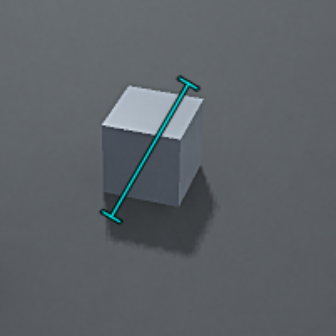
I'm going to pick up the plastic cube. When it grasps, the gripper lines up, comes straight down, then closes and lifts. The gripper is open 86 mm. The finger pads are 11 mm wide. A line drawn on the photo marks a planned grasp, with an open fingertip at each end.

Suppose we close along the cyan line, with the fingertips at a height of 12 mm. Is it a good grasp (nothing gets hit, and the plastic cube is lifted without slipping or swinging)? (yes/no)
yes
